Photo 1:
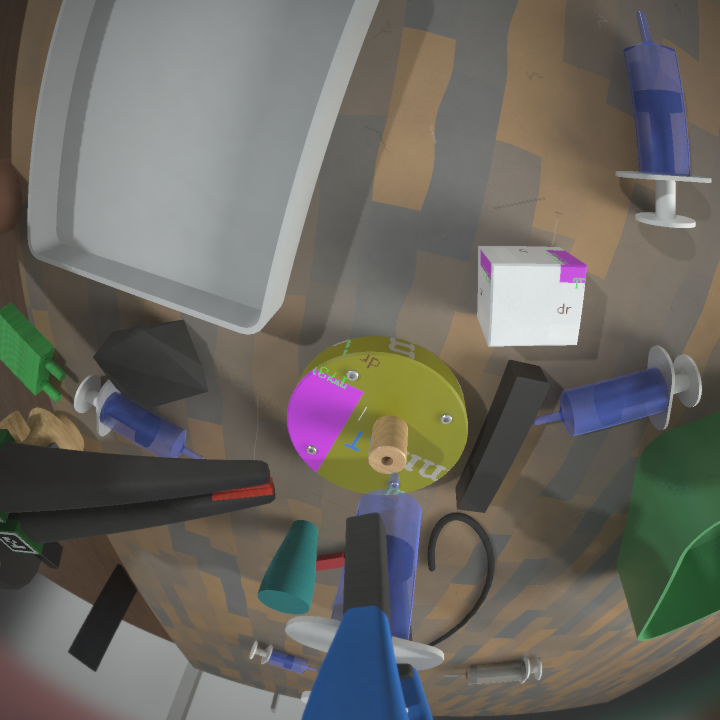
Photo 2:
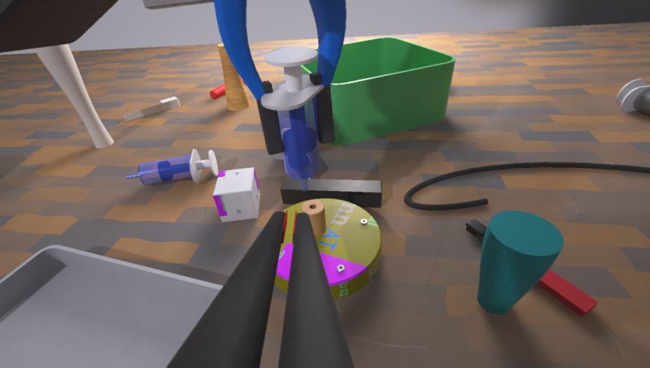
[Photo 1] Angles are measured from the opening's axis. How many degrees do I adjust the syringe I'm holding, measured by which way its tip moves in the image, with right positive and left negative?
-2°

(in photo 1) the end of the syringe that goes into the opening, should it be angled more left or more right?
left

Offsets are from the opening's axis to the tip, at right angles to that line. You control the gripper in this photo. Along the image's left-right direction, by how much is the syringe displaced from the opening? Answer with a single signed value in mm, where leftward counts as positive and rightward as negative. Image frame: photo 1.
-3 mm

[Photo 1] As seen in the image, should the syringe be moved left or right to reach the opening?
Left

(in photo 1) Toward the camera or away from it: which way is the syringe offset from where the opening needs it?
Toward
